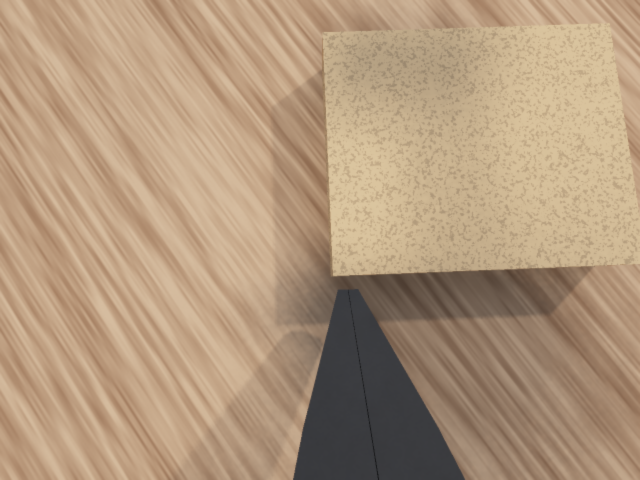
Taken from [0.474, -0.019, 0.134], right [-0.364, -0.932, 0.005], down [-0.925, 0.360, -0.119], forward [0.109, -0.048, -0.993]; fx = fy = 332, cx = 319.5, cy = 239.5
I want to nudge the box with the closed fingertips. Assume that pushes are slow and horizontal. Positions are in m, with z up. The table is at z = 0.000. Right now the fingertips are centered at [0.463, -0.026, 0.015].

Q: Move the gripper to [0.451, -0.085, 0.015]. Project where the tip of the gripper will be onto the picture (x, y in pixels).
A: [512, 274]

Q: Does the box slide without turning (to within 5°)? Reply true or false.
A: true

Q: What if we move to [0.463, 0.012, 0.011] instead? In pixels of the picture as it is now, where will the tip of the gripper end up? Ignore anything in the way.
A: [247, 340]
